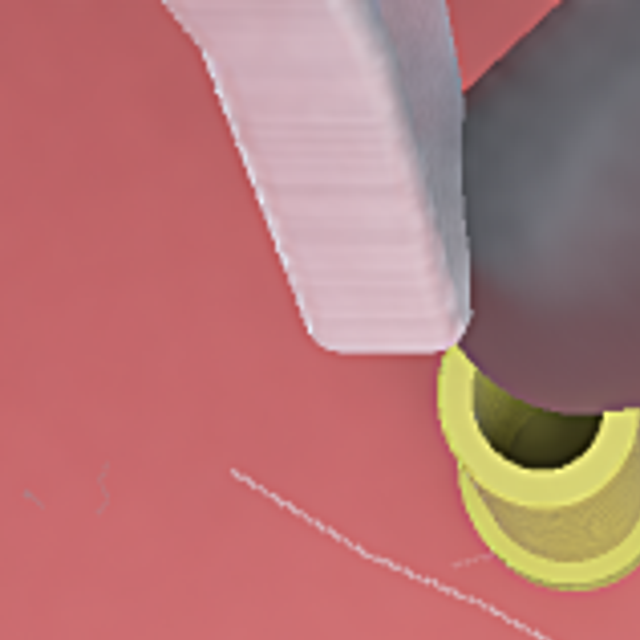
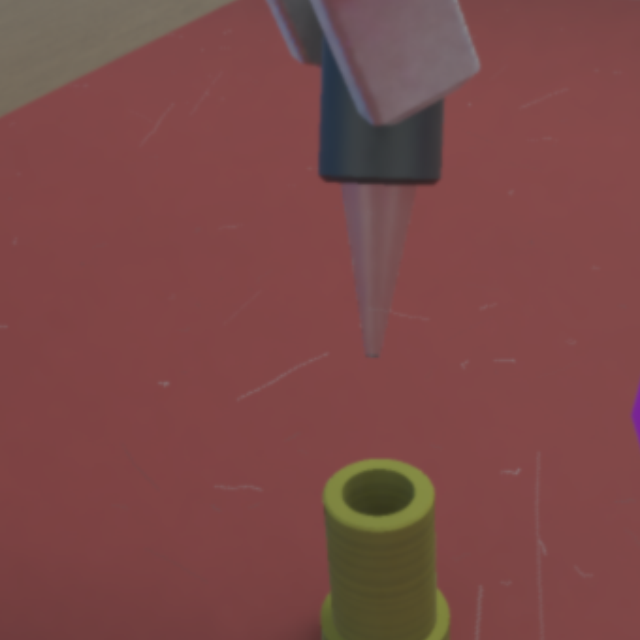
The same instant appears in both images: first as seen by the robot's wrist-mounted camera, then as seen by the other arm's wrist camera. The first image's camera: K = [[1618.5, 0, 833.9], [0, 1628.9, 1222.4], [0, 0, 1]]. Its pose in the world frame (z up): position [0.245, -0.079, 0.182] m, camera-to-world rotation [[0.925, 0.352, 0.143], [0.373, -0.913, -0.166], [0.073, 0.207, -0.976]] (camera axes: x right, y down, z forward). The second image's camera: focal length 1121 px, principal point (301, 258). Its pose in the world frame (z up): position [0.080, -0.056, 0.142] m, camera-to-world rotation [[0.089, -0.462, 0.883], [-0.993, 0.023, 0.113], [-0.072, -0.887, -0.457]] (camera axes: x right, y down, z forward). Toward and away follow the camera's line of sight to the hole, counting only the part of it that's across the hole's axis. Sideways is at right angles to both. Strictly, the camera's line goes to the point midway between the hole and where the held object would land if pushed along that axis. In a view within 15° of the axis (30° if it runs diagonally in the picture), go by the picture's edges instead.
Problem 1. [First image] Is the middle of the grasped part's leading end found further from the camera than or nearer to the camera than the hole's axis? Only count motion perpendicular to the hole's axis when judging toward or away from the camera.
Further
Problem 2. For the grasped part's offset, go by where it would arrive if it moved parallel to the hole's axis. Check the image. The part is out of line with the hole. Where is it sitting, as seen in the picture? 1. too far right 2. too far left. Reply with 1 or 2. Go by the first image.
2
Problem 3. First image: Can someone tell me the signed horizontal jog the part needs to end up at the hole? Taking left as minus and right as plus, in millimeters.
+1.5 mm
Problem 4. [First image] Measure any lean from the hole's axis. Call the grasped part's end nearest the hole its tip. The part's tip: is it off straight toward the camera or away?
Away, by 19°.
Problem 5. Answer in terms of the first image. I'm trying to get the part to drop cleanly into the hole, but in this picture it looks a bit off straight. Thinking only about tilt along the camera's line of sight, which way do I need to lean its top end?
Away from the camera
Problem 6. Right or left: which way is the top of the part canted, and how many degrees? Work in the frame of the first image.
Right, 14 degrees
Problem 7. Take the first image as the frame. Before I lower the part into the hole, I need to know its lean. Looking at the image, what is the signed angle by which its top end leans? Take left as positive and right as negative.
-14°
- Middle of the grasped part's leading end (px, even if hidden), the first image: (472, 286)
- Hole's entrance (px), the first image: (538, 399)
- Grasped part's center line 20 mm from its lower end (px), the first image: (544, 254)
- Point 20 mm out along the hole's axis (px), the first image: (509, 321)
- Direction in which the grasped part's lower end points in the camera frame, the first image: [-0.40, -0.38, 0.83]
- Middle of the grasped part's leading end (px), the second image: (372, 356)
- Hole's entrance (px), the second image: (378, 491)
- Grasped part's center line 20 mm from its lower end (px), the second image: (377, 215)
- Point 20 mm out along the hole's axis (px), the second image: (372, 383)
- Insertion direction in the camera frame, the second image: [0.07, 0.89, 0.46]
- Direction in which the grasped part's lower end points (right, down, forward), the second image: [-0.03, 1.00, 0.09]
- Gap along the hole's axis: 25.9 mm
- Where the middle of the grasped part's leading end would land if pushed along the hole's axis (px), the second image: (379, 499)
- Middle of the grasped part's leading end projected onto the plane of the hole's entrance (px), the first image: (516, 394)
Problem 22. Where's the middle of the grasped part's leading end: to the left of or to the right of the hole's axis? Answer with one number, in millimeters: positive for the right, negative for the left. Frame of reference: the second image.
0.2
